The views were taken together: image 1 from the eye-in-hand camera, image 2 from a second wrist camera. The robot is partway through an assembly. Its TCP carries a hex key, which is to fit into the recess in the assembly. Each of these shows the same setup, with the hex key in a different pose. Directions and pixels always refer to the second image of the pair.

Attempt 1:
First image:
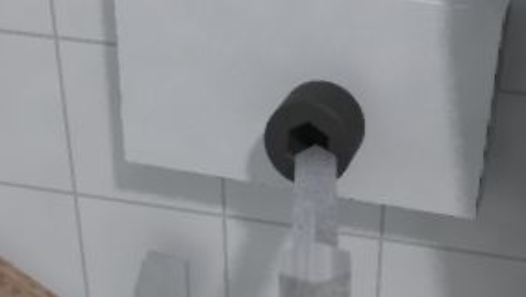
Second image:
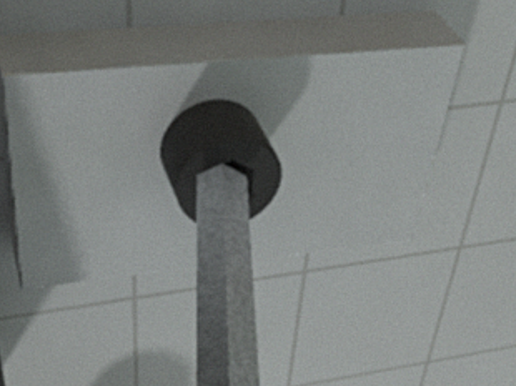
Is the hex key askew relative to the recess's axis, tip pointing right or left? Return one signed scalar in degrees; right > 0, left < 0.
13
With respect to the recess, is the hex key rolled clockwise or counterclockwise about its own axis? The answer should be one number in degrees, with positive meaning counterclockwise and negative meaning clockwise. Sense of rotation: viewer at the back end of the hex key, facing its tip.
2
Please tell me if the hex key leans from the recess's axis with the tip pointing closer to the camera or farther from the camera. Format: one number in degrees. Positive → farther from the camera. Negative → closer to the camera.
7
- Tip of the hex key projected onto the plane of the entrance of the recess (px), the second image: (216, 175)
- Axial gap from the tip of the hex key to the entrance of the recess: 2.6 mm

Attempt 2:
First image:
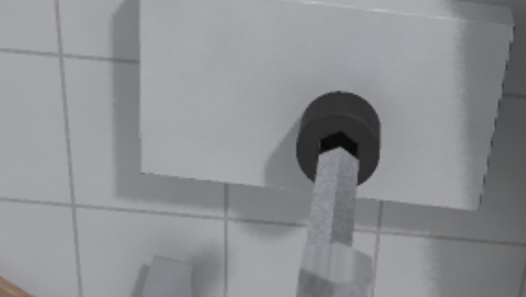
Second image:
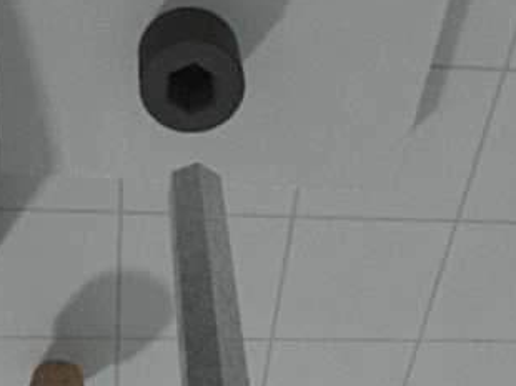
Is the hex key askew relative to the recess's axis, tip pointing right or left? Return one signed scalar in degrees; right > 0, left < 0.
0
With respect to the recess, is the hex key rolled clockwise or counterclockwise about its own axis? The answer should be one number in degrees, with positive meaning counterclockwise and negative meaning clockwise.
-2
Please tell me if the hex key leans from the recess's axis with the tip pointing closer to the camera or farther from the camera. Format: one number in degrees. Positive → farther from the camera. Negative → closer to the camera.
0
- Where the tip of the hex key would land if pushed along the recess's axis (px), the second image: (187, 118)
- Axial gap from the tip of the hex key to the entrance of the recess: 17.3 mm

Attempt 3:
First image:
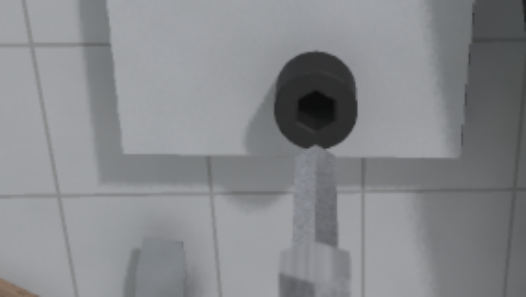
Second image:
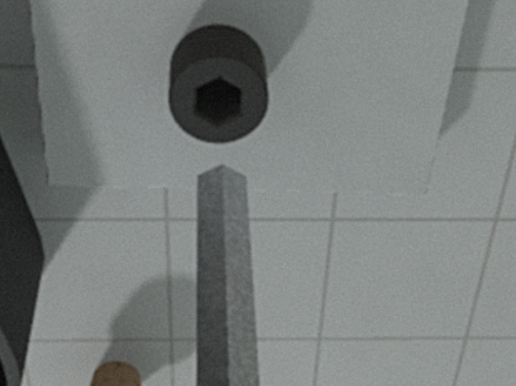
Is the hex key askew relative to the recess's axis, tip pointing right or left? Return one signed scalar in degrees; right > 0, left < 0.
0
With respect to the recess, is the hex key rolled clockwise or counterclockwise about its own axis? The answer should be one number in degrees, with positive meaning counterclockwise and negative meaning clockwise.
0
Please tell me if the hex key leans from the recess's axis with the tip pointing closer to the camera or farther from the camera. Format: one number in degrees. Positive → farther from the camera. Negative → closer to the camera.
0
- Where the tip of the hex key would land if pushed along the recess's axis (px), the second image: (218, 101)
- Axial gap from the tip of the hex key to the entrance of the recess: 23.4 mm

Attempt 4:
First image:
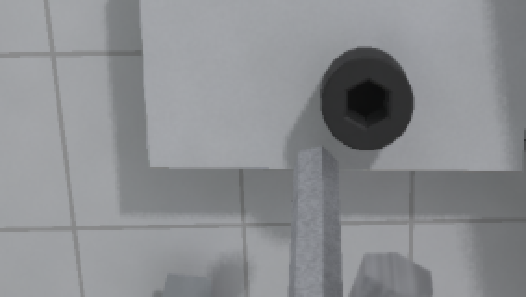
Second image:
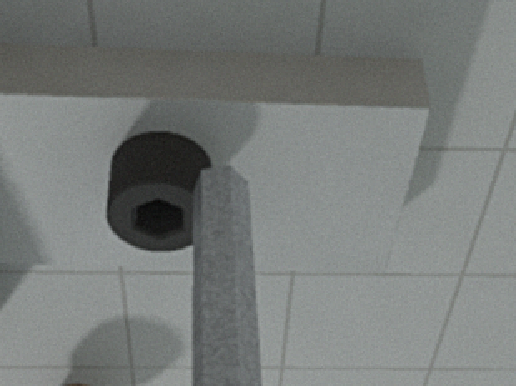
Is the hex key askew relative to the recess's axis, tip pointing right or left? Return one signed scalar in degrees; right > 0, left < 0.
0
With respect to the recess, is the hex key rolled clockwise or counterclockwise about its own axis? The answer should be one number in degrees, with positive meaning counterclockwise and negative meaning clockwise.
-16
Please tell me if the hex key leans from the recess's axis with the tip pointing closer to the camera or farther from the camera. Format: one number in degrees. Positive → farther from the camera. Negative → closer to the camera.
11
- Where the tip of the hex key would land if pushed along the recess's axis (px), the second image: (220, 173)
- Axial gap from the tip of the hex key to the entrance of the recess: 2.4 mm

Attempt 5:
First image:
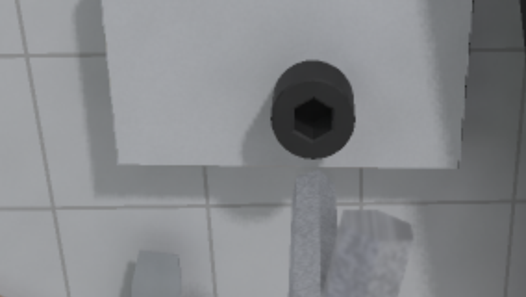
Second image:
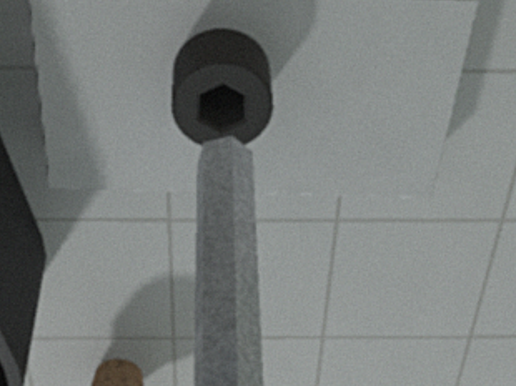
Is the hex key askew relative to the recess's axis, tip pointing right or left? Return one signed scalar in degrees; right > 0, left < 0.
0
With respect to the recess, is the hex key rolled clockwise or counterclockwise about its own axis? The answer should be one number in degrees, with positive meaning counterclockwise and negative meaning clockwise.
-12
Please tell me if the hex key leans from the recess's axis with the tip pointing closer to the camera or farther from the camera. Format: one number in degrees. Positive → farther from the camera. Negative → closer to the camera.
-4
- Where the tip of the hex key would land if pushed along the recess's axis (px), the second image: (222, 80)
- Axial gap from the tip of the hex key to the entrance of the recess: 20.3 mm

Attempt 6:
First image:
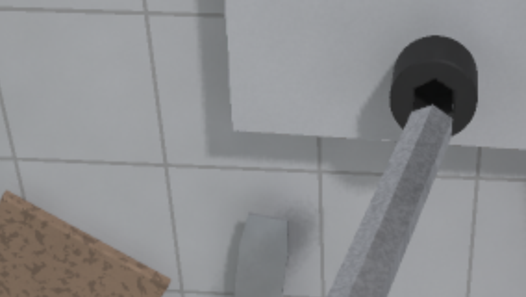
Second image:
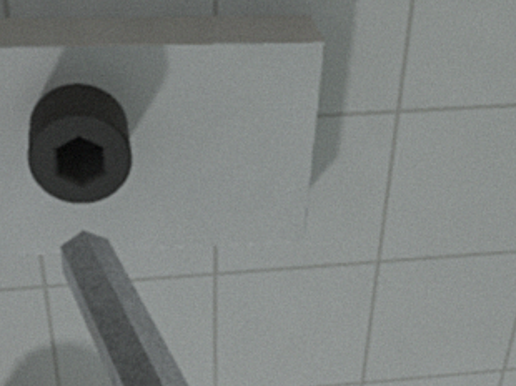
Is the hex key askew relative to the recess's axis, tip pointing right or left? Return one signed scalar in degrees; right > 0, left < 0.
-11
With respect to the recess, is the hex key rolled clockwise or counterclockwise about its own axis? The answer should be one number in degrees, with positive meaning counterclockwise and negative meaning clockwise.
0
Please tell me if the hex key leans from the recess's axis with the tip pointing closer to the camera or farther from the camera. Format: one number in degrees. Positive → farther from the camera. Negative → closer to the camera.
8
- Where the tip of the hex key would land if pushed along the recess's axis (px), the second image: (81, 188)
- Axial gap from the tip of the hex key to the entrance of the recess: 18.3 mm
